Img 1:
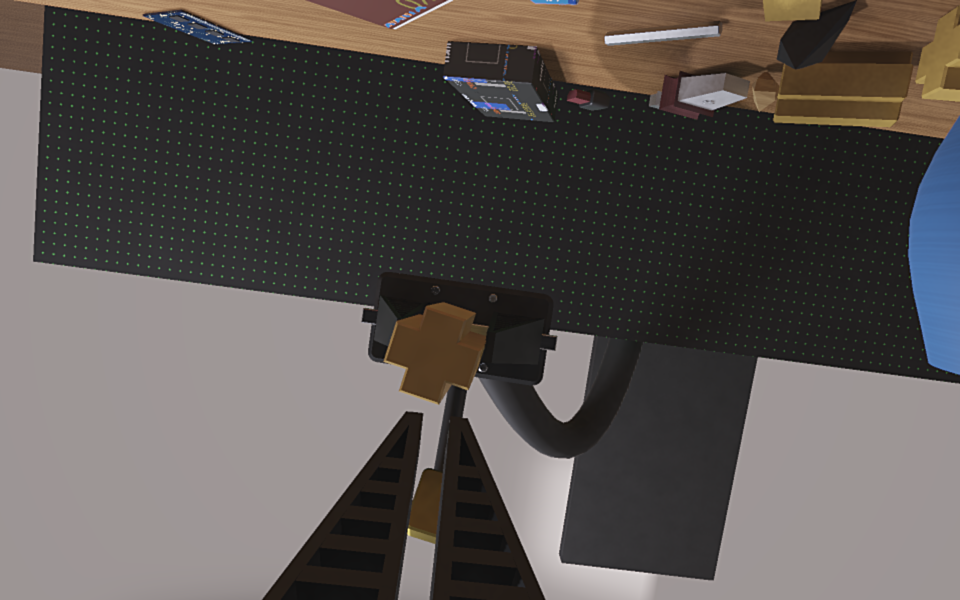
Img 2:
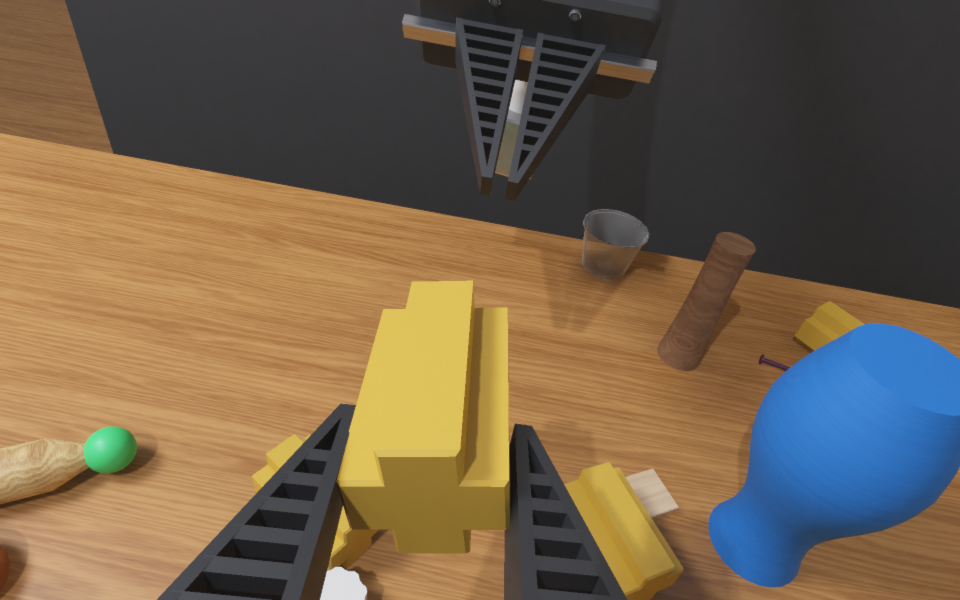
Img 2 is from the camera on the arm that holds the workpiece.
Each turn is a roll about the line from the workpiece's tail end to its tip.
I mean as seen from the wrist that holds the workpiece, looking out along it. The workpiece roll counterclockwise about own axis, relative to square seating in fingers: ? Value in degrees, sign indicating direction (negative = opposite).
10
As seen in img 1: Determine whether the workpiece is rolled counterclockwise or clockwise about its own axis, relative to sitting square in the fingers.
Clockwise
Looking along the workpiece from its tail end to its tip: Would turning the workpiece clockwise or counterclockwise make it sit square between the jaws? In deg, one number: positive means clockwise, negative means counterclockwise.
10
